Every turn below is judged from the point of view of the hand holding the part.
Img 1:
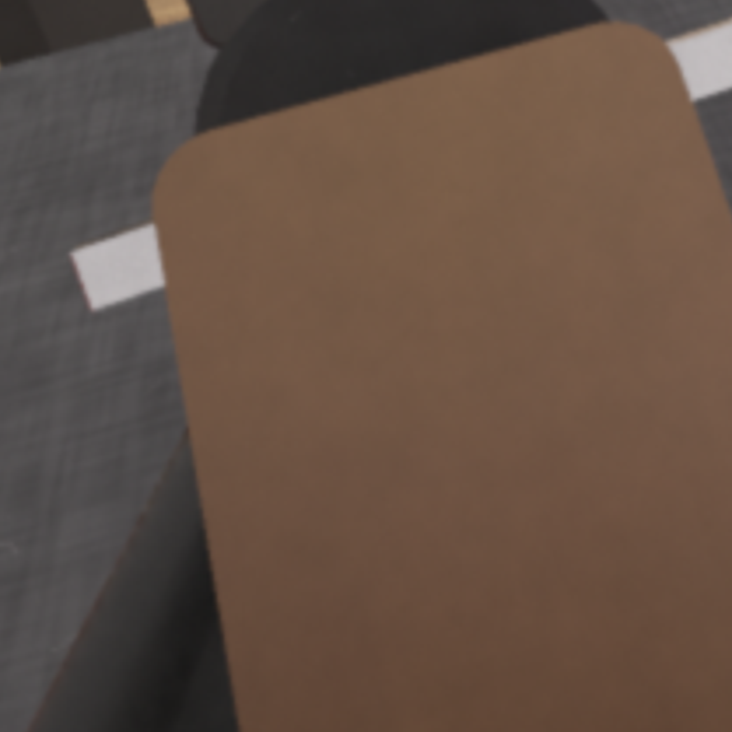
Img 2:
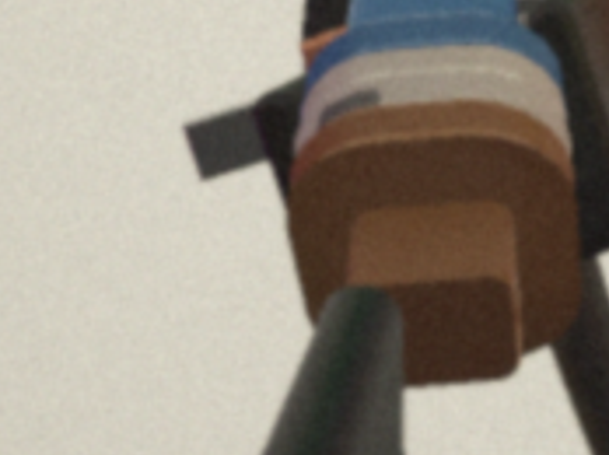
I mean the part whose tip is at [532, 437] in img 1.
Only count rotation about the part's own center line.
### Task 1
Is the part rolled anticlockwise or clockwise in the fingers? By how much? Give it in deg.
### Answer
anticlockwise, 15.9°
